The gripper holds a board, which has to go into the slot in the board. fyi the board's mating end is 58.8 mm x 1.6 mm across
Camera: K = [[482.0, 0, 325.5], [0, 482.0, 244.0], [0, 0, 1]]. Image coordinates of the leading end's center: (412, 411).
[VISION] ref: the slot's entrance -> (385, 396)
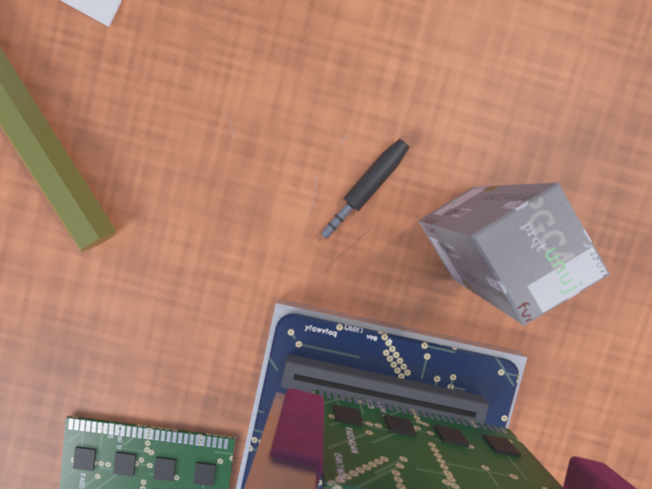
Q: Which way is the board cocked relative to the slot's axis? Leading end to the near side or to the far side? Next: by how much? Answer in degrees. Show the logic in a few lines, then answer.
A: If it were straight, the board would be seen about 27° from end-on
It's seen about 28° from end-on
Its rear end leans 28 - 27 = 1° to the far side, so its leading end points to the near side
Answer: 1° to the near side
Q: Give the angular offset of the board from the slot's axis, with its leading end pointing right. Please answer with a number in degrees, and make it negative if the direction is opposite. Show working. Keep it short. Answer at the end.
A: Leading end at (412, 411)
30 mm back along its center line: (445, 470)
If it were straight, that would be at (437, 471)
The difference has a component of 7.7 px right
At about 4.41 px/mm, that's 7.7 / 4.41 = 1.7 mm
Its rear end leans asin(1.7 / 30) = 3° that way, so its leading end points left
Answer: -3
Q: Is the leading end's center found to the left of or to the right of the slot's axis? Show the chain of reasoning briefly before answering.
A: Leading end at (412, 411), slot at (385, 396)
Gap along the axis ≈ 12.9 mm
Pushed straight in, it lands at (405, 393)
Its miss has a component of 19.4 px right
Scale that way ≈ 3.17 px/mm
Offset = 19.4 / 3.17 = 6.1 mm
Answer: right
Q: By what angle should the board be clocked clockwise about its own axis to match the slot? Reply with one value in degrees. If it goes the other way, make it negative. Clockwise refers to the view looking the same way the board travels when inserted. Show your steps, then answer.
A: Across its leading end, its midline runs from (316, 392) to (505, 430)
Matched to the slot, that would run from (316, 393) to (505, 428)
So it's rolled about 1° clockwise
Answer: -1
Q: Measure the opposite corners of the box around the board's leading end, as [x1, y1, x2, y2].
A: [316, 389, 505, 432]
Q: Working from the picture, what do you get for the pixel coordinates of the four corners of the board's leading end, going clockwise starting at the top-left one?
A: (317, 389), (505, 427), (504, 432), (316, 395)
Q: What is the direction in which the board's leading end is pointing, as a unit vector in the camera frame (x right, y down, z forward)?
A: [-0.07, -0.10, 0.99]
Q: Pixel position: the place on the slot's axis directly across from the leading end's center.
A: (391, 414)
